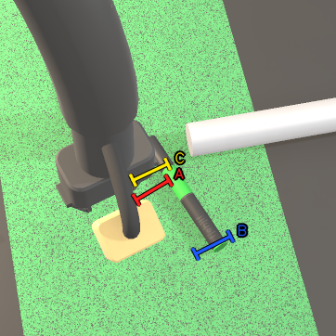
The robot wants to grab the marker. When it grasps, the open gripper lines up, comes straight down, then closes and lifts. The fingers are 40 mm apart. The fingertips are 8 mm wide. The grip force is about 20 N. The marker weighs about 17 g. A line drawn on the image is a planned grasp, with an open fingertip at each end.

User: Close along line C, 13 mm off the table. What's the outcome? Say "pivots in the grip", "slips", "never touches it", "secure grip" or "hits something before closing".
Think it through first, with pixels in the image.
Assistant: Open fingertips: [133, 180] and [167, 164]
Way in: a finger hits the marker at [169, 165].
Answer: hits something before closing
